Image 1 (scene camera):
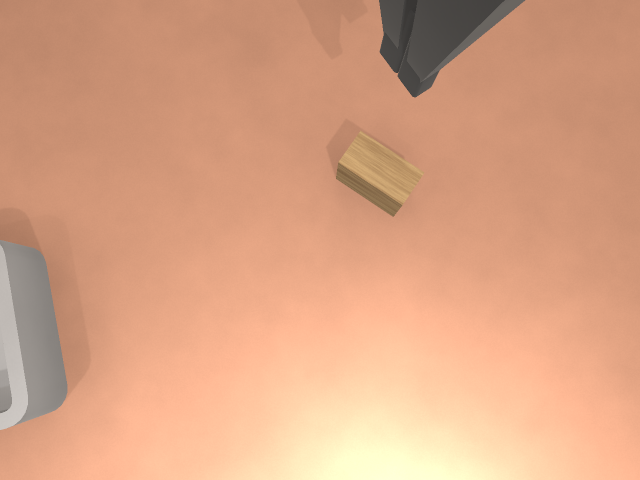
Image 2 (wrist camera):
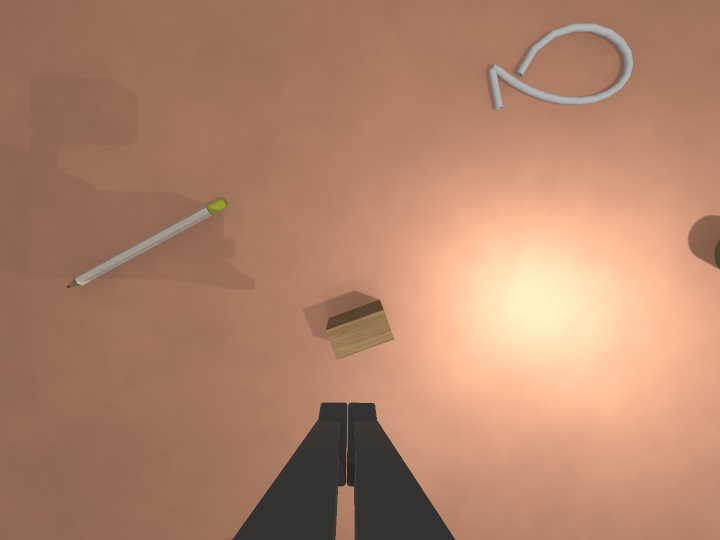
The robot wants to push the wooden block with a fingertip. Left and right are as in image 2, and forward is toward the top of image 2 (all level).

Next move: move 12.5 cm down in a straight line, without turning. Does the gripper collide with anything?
Yes
